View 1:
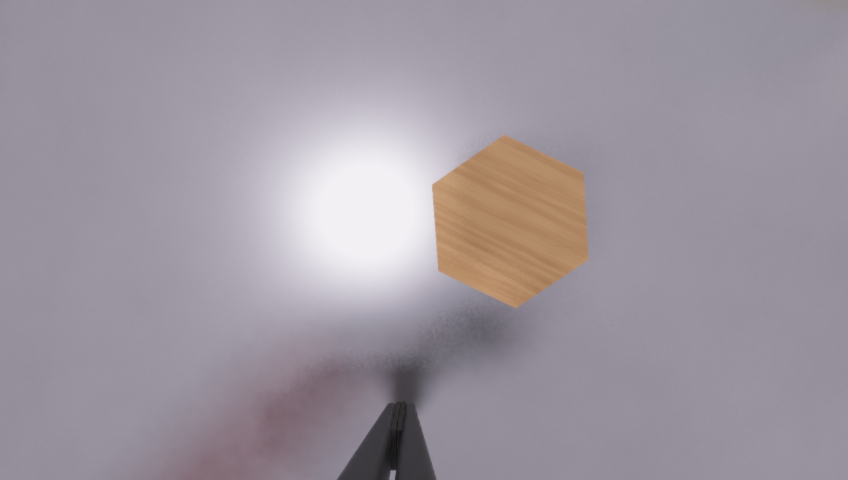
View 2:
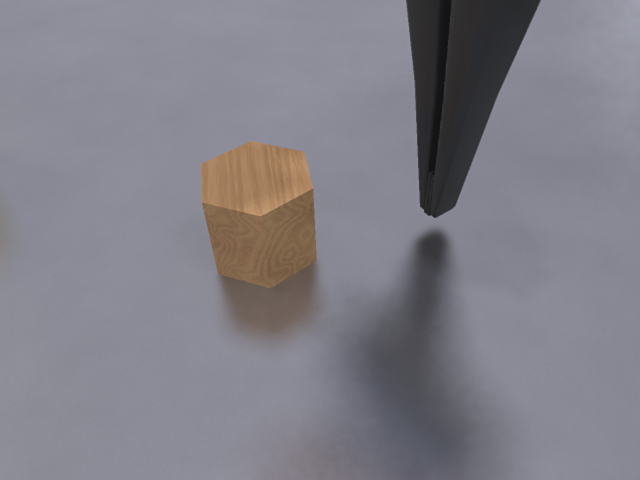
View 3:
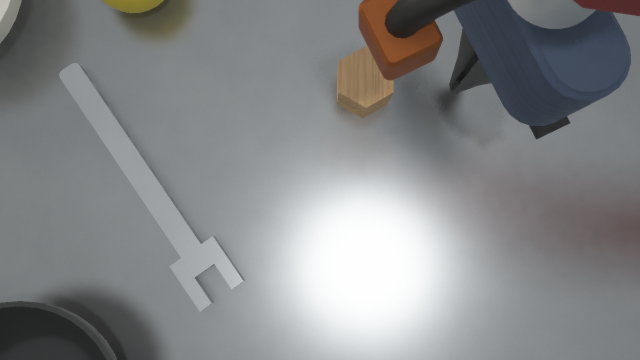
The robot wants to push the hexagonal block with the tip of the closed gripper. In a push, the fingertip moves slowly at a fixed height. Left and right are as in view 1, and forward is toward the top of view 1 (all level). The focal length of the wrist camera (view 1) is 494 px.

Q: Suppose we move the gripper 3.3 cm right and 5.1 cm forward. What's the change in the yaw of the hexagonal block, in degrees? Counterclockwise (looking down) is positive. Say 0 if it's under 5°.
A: 32

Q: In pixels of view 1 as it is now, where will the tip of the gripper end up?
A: (516, 245)

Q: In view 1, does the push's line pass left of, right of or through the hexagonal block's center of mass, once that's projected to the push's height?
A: Right of it
